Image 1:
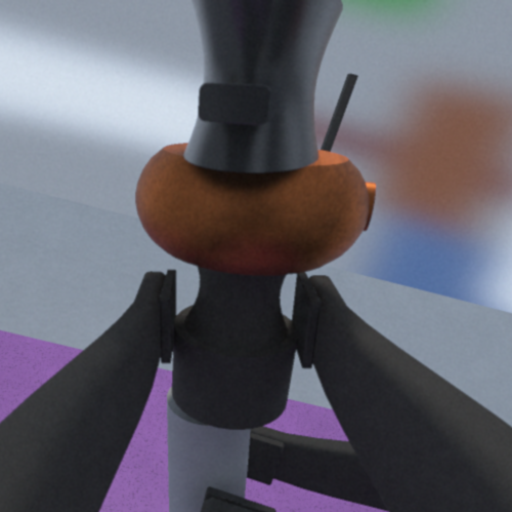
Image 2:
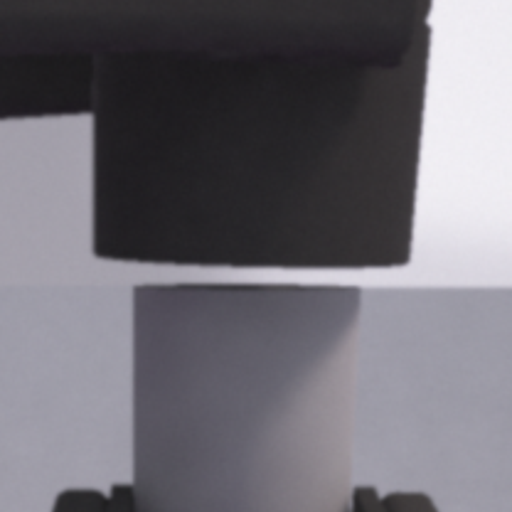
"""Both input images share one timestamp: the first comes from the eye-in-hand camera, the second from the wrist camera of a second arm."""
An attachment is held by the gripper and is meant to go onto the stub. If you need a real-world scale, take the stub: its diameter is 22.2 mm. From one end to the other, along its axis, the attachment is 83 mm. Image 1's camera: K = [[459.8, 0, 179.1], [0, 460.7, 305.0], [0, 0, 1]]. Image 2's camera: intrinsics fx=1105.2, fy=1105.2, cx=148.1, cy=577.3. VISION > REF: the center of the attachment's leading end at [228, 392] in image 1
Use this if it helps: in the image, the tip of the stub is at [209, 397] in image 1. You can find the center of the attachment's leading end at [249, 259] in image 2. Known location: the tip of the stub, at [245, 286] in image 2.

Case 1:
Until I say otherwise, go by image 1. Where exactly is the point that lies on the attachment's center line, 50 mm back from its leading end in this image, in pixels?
[249, 194]

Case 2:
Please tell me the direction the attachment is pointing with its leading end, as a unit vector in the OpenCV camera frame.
[-0.04, 0.91, 0.42]

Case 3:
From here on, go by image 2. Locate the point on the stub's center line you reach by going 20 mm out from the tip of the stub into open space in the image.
[251, 63]

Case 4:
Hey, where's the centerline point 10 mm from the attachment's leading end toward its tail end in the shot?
[255, 144]

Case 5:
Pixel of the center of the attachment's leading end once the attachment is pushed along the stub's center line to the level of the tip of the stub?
[248, 287]

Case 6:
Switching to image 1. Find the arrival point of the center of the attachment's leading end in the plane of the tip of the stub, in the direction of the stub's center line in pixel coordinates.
[228, 400]

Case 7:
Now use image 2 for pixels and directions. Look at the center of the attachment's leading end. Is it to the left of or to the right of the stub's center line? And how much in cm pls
right, 0.03 cm

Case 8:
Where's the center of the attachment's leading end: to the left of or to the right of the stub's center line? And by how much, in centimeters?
right, 0.03 cm

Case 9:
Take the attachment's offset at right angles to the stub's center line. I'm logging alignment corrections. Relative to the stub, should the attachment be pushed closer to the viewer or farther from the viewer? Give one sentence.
It should be pushed farther from the viewer.

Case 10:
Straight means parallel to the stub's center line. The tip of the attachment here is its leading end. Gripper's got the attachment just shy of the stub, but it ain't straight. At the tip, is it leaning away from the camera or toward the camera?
Away

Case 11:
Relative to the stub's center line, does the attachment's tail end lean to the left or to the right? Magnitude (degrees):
right, 1°

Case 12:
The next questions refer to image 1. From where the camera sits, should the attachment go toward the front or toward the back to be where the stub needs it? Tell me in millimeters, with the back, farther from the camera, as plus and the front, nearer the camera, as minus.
+0.9 mm

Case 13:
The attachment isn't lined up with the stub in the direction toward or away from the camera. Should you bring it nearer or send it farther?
Farther
